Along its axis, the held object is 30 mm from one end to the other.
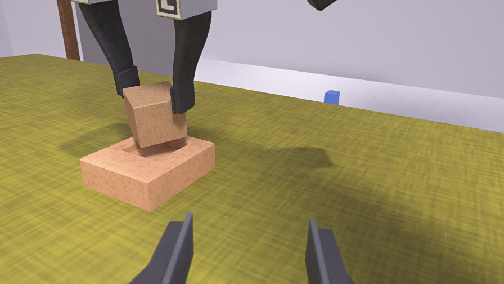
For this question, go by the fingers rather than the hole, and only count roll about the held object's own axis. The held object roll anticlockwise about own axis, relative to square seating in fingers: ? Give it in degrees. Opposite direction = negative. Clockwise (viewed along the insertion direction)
-32
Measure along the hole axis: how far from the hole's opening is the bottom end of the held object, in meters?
0.008 m
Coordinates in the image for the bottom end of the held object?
[157, 132]
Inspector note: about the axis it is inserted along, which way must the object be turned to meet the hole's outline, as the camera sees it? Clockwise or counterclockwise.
counterclockwise
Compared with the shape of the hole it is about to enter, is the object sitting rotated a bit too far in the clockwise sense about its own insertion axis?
Yes
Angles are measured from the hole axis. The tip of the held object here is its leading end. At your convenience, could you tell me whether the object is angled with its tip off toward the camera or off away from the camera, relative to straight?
Away
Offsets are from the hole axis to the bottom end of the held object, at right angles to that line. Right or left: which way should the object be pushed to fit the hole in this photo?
It should be pushed to the left.
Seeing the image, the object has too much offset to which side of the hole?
The right
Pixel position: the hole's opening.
[155, 145]
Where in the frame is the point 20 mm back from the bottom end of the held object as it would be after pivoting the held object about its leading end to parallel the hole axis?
[155, 105]
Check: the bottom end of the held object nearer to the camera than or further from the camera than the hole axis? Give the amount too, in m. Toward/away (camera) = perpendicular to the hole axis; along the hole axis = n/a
Further, 0.004 m
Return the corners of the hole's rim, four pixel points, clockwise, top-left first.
[119, 148], [154, 133], [188, 142], [156, 159]
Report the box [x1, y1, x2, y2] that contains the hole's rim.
[119, 133, 188, 159]
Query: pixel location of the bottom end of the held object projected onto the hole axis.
[154, 134]
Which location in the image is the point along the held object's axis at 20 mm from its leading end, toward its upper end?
[154, 106]
